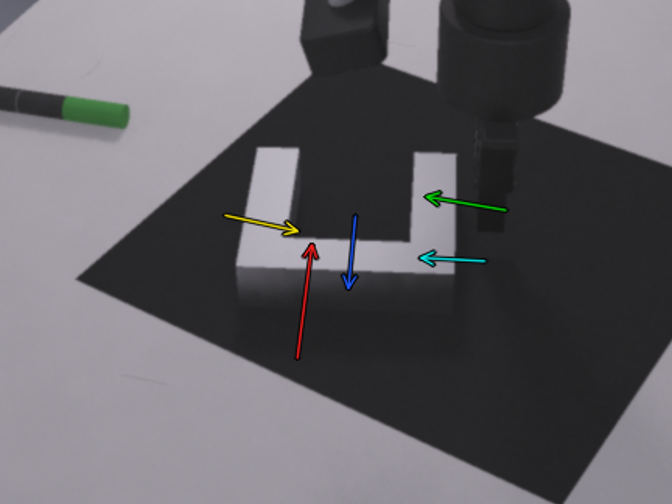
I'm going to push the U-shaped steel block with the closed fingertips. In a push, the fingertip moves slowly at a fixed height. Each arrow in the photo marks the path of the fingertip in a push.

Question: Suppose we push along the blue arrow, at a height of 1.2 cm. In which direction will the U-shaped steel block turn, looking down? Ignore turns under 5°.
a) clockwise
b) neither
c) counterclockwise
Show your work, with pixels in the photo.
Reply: The push goes from (355, 216) to (348, 288).
In the photo, it goes mostly down.
The center of mass is at (350, 239). Projected to the push's height, it's at (350, 244).
The push's line passes through the center of mass.
Pushing down, through the center of mass, slides it with almost no turn.
Answer: b
